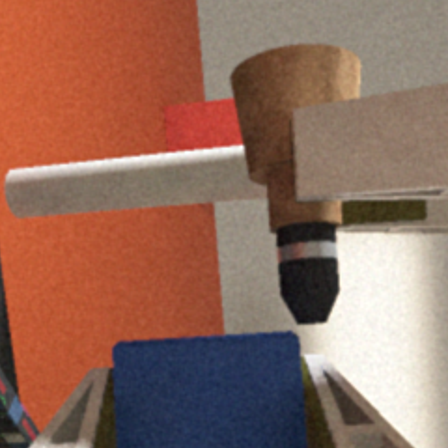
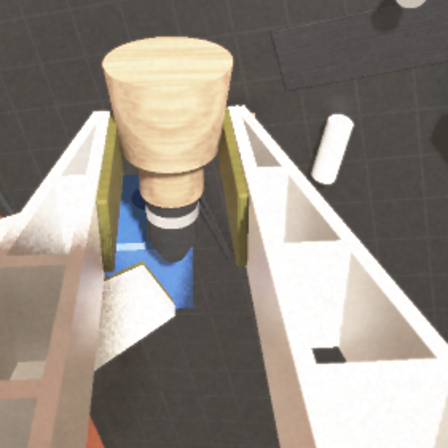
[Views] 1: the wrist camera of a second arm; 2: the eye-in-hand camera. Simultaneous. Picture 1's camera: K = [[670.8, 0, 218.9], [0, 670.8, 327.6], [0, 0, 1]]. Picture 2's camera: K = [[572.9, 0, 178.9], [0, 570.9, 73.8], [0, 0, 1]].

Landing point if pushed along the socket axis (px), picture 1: (312, 332)
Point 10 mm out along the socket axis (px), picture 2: (151, 170)
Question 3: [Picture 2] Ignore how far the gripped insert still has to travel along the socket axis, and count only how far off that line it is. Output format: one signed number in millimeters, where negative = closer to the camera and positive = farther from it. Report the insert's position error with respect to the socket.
-28.4
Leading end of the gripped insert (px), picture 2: (173, 253)
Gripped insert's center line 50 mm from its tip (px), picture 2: (168, 88)
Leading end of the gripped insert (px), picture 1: (312, 323)
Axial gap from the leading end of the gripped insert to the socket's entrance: 1.9 mm
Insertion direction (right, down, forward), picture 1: [0.06, 1.00, -0.04]
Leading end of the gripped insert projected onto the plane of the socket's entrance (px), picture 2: (173, 259)
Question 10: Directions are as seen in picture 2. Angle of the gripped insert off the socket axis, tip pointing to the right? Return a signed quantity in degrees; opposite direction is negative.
-0.6
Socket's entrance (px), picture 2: (153, 196)
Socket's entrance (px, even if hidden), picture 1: (186, 338)
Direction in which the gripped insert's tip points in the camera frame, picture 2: [0.02, 0.91, 0.42]
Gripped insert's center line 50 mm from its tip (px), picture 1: (296, 106)
